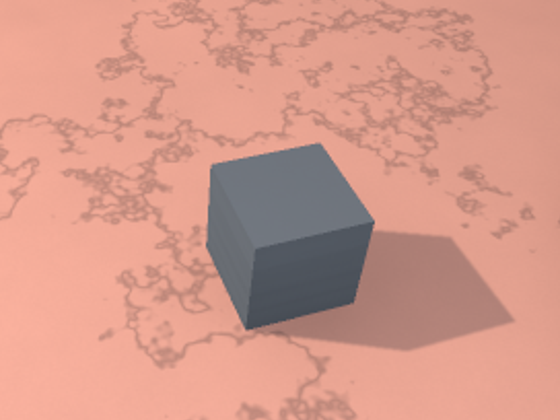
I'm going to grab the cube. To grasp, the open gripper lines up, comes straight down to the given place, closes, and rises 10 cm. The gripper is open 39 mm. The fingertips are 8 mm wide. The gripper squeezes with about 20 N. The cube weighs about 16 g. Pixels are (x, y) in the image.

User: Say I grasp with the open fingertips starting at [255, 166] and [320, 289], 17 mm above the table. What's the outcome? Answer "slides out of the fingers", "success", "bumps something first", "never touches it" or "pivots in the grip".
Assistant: success
